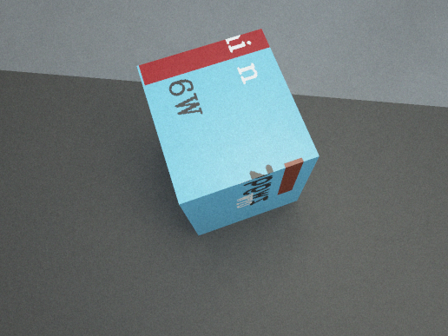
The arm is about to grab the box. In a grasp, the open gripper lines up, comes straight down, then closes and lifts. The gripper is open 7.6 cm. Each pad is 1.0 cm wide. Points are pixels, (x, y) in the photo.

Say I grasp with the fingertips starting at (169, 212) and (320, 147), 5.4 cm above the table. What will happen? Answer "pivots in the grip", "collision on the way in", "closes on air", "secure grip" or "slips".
secure grip
